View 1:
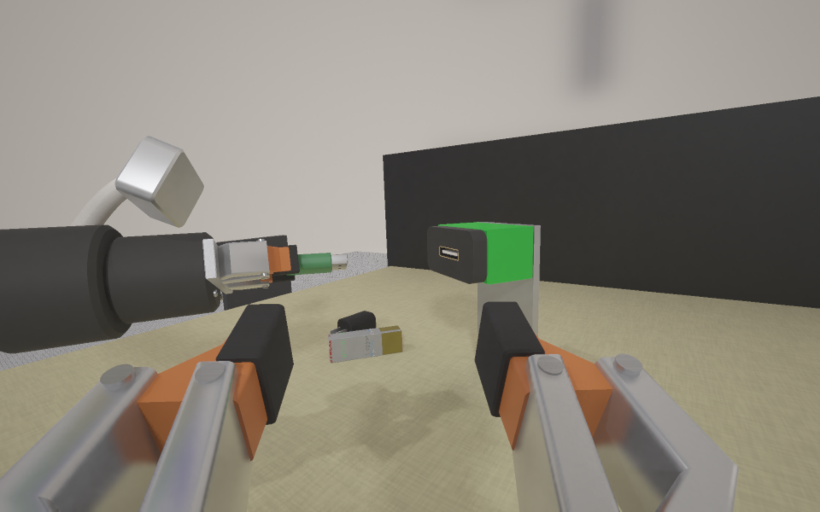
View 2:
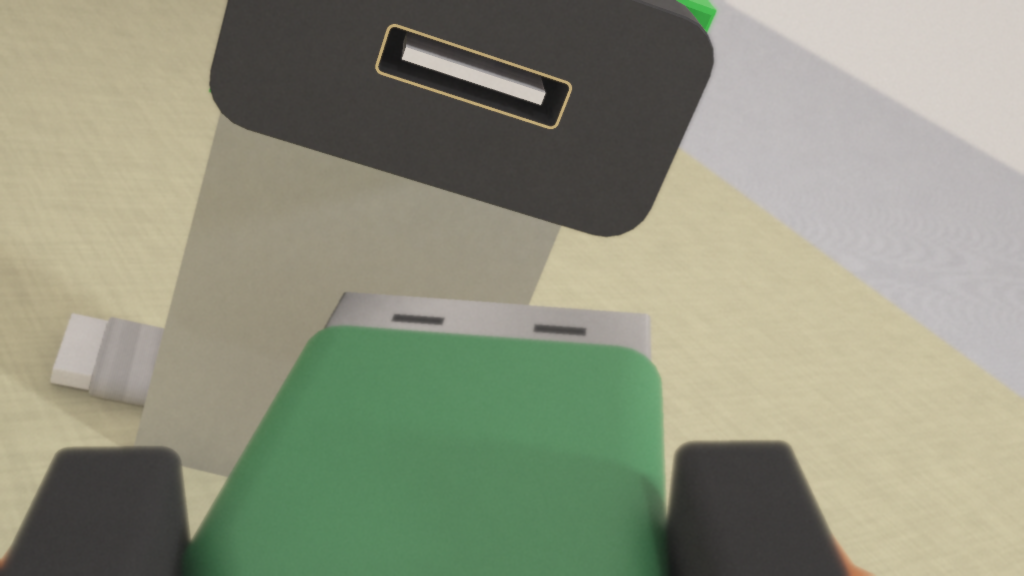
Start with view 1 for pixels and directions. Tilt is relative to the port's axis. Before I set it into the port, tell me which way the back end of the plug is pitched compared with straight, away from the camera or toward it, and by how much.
Away from the camera by 10°
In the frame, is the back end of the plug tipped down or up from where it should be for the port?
up
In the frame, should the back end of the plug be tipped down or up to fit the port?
down
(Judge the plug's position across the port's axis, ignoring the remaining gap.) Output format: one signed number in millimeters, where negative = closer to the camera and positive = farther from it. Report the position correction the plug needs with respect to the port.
-1.2
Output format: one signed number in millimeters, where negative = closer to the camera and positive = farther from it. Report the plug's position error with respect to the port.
1.2
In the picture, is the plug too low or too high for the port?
It's too high in the picture.
